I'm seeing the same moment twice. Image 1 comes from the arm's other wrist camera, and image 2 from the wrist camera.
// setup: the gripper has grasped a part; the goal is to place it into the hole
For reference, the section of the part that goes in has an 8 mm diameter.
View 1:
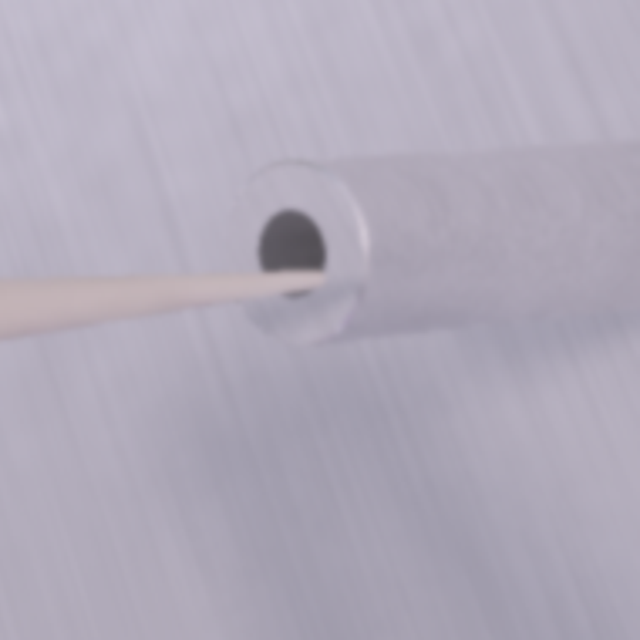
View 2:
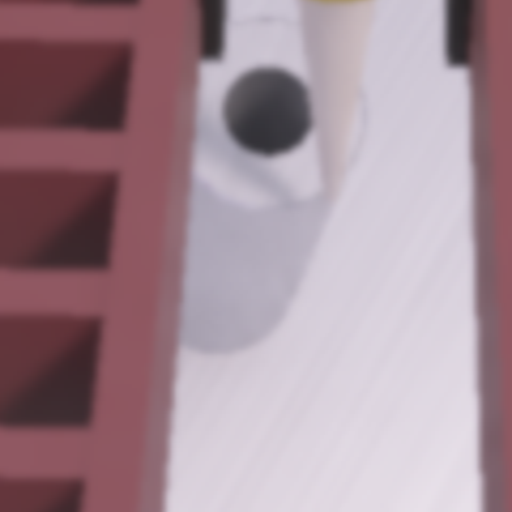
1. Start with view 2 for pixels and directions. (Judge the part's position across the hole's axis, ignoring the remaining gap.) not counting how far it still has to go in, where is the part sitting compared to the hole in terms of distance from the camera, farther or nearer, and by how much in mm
nearer, 8.5 mm

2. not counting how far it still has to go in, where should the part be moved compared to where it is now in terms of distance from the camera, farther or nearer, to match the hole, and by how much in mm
farther, 8.5 mm

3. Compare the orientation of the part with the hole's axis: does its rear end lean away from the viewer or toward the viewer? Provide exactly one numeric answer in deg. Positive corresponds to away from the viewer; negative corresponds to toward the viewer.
5

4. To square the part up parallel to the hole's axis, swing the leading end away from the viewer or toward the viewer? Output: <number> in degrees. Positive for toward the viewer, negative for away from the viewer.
-5

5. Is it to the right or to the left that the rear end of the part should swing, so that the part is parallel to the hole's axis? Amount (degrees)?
Right, 8°

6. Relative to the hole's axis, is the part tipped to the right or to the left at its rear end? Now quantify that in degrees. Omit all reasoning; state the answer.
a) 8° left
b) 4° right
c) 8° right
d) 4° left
a

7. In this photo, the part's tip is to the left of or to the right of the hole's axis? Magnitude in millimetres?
Right, 8.6 mm

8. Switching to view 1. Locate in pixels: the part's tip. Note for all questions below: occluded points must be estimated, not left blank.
(320, 279)

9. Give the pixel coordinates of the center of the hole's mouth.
(291, 253)

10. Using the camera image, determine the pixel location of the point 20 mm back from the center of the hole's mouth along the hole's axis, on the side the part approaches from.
(145, 266)

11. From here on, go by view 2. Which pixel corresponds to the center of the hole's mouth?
(268, 110)

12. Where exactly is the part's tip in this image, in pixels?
(331, 195)

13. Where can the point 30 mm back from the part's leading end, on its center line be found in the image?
(334, 54)

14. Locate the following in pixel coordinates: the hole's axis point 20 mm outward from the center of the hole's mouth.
(289, 45)

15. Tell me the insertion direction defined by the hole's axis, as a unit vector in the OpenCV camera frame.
[-0.14, 0.48, 0.87]

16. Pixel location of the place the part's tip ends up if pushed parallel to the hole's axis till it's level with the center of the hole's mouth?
(320, 219)

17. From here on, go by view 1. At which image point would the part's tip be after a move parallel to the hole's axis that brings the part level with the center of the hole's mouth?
(383, 273)
